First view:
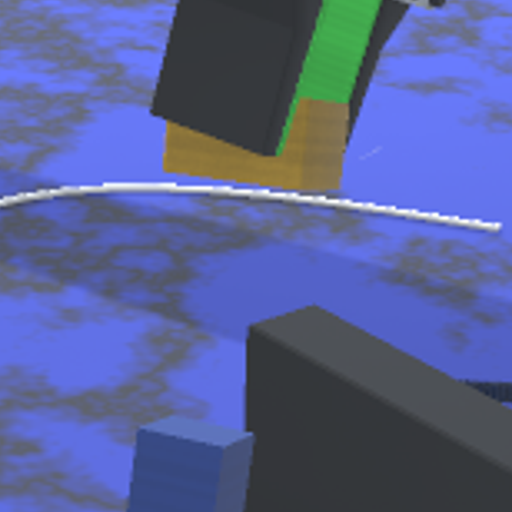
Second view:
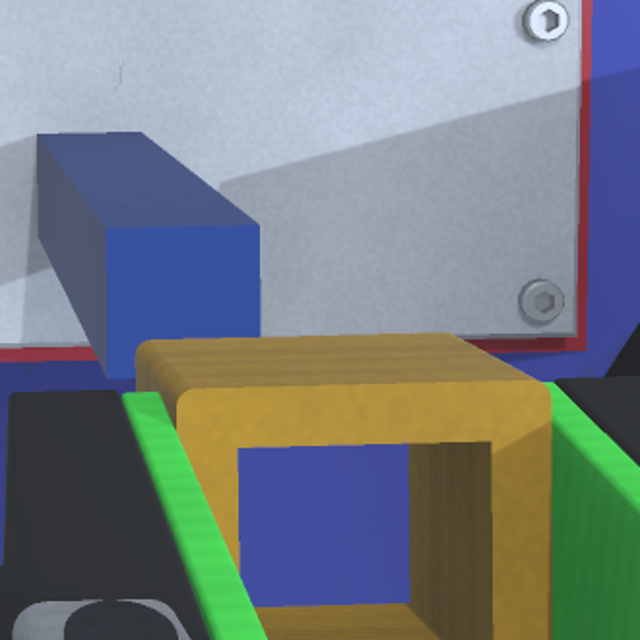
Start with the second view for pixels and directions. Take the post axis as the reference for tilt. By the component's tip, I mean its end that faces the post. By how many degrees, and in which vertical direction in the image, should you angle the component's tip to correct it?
3° up

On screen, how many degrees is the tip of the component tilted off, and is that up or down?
3°, down

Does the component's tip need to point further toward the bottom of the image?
No

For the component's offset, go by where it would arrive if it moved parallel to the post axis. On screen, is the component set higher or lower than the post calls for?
lower
